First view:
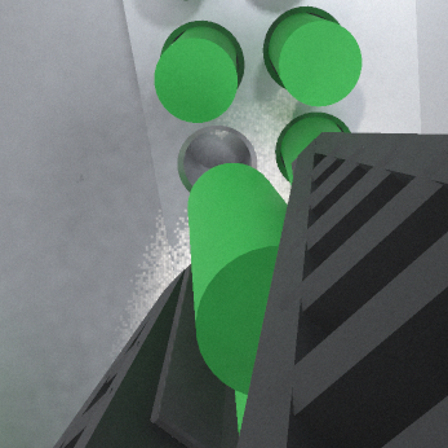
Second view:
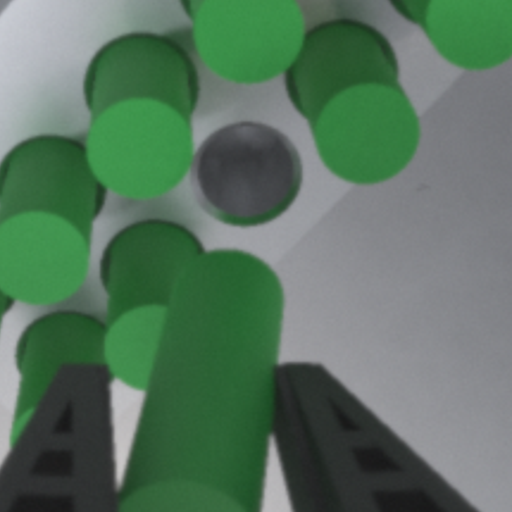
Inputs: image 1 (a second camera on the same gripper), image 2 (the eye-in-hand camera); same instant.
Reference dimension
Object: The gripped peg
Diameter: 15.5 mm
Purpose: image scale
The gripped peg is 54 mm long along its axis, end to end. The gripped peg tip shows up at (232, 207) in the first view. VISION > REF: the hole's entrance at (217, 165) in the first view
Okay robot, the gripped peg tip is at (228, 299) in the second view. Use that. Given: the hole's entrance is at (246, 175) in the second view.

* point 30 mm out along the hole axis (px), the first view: (214, 203)
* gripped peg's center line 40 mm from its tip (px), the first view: (259, 278)
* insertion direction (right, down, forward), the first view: [-0.04, -0.35, 0.94]
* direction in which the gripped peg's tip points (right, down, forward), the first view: [-0.12, -0.25, 0.96]
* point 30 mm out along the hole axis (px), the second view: (259, 251)
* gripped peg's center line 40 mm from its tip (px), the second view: (197, 464)
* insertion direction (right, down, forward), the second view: [0.10, -0.37, 0.92]
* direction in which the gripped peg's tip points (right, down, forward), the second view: [0.23, -0.38, 0.90]
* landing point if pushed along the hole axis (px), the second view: (214, 175)
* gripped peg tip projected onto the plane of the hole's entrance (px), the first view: (232, 148)
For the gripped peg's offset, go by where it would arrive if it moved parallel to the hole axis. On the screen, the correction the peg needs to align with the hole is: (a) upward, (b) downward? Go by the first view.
(b) downward
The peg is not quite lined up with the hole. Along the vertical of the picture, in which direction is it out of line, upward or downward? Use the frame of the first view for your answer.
Upward
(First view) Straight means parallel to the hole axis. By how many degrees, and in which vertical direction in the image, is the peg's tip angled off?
6.0° down
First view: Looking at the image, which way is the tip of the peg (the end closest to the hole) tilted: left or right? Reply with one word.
left
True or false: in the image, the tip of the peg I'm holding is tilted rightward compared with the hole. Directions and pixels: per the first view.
False
